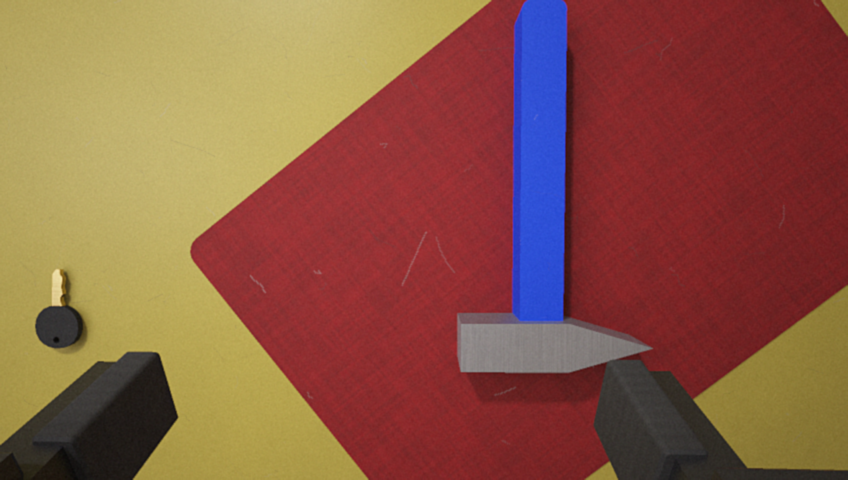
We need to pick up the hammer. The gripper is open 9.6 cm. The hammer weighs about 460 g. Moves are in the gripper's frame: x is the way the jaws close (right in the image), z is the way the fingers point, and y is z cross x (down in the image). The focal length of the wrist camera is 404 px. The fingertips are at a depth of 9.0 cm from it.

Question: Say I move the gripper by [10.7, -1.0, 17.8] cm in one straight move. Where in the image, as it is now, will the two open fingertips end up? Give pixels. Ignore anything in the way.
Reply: [509, 171] and [665, 173]

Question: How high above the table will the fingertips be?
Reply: -1.5 cm

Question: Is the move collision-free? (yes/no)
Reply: no

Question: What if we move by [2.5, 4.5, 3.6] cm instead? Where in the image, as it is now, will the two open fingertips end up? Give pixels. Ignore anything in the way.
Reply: [332, 416] and [609, 421]

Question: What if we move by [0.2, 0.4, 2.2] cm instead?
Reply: [228, 342] and [574, 348]

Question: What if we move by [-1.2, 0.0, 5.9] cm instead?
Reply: [234, 268] and [500, 272]
